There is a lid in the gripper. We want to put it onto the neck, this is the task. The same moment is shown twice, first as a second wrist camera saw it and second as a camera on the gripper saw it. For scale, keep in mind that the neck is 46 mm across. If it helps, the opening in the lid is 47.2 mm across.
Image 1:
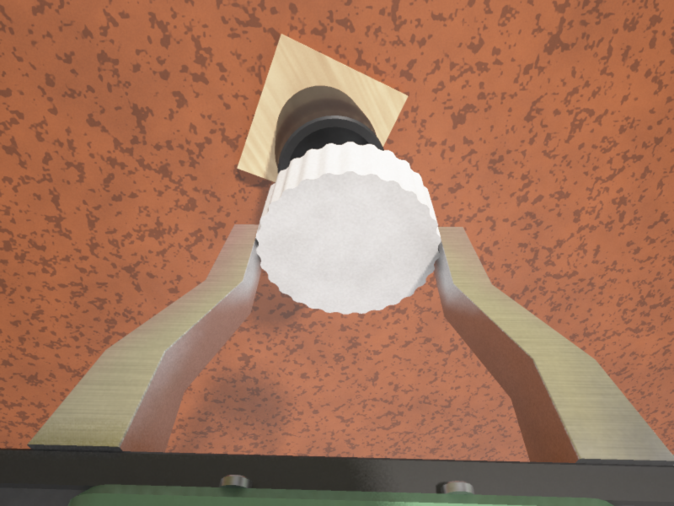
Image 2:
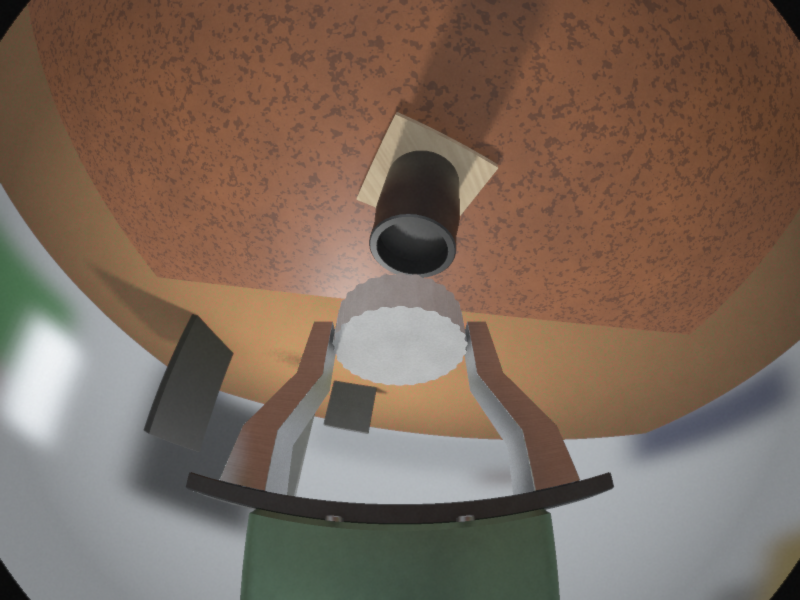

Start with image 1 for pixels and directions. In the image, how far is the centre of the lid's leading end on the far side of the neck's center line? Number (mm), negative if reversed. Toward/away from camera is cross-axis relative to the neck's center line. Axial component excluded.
0.4

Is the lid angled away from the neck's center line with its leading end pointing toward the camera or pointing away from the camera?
Toward

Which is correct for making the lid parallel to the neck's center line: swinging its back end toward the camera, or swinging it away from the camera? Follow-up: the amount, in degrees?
Toward, 7.0°

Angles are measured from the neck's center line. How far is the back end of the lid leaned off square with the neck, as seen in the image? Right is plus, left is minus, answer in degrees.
-10.3°

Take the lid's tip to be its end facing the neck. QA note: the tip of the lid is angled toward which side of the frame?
Right
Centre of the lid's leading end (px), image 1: (347, 219)
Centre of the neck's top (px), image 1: (333, 173)
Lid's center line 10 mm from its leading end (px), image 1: (347, 239)
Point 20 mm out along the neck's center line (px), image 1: (339, 191)
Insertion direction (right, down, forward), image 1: [-0.11, -0.51, 0.85]
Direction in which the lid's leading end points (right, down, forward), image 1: [0.03, -0.65, 0.76]
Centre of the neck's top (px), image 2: (411, 250)
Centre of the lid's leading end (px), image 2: (400, 321)
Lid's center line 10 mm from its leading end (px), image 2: (400, 339)
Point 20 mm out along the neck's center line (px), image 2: (407, 279)
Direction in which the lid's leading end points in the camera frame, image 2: [0.00, -0.70, 0.71]
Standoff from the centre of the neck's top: 43.7 mm
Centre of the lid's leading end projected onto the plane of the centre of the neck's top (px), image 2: (411, 249)
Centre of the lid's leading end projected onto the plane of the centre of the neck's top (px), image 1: (333, 174)

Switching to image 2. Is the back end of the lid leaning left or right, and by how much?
Right, 7.1°
